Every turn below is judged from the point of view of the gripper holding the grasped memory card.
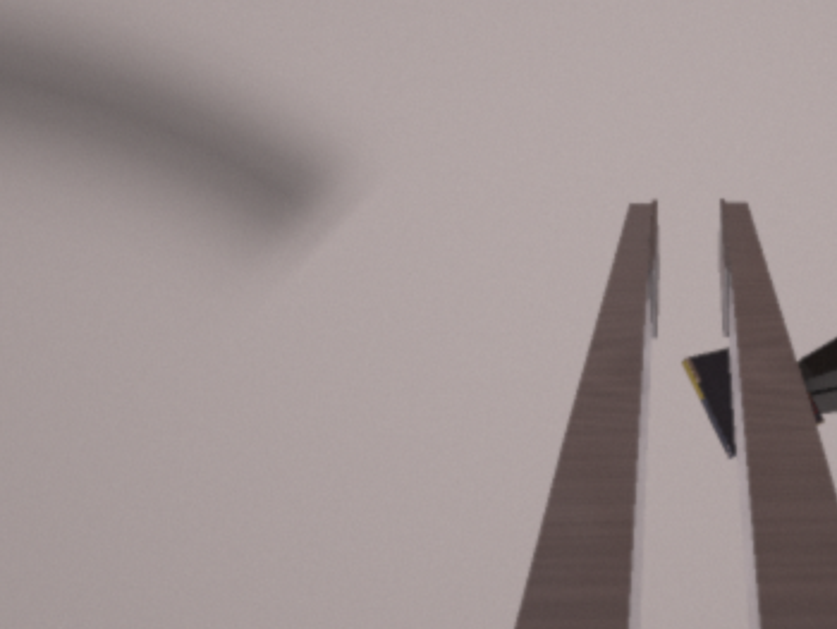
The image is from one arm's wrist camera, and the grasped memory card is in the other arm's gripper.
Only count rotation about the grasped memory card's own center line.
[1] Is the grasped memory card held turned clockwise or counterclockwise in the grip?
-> counterclockwise
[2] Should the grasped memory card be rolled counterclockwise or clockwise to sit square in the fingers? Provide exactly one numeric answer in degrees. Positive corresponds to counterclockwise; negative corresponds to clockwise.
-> -6.6
